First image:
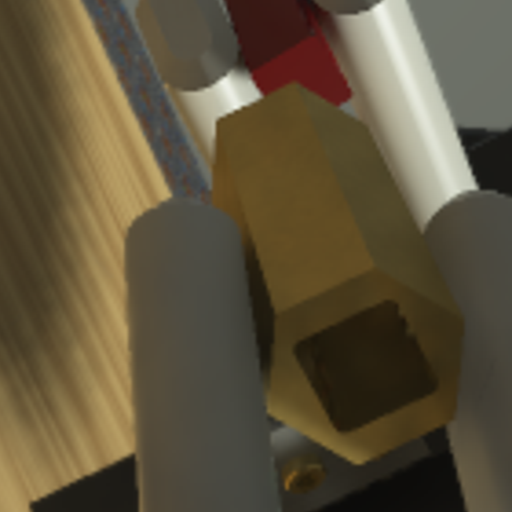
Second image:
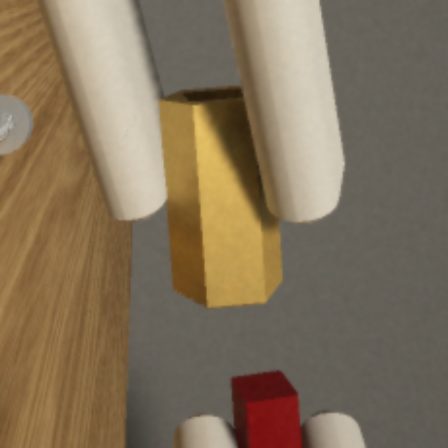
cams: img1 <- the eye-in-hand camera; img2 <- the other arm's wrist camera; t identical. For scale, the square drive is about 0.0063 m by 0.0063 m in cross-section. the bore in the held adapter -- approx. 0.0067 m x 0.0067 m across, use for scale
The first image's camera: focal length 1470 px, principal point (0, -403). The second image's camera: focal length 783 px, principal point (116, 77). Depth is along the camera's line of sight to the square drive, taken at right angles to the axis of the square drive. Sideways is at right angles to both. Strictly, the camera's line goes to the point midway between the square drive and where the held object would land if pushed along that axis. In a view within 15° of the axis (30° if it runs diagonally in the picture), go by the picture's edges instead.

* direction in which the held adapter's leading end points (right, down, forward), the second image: [0.08, 0.99, 0.13]
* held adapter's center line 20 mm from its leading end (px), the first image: (354, 336)
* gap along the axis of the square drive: 11.7 mm
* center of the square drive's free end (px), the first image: (301, 85)
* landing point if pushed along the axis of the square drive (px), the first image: (261, 89)
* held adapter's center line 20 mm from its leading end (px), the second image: (216, 119)

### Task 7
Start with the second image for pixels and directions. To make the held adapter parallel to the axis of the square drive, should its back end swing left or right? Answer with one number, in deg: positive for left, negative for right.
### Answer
1

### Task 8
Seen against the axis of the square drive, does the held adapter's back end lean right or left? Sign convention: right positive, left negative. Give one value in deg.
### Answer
1

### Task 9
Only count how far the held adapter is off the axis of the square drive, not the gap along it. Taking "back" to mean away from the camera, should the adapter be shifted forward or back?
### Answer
forward

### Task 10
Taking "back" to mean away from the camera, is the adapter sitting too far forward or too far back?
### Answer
too far back

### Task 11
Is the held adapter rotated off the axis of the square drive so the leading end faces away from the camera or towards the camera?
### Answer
away

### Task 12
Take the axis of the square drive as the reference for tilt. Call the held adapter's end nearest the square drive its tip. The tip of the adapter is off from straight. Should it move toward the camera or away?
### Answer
toward
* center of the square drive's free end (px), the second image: (263, 386)
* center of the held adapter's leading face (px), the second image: (228, 287)
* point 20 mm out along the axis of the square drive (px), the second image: (251, 218)
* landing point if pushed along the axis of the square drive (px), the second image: (235, 383)
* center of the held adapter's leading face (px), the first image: (287, 160)

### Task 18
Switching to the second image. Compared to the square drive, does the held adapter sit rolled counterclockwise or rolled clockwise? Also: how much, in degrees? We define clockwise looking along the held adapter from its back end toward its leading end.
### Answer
clockwise, 6°

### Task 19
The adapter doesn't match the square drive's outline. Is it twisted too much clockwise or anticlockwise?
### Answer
clockwise
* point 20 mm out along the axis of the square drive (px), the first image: (357, 216)
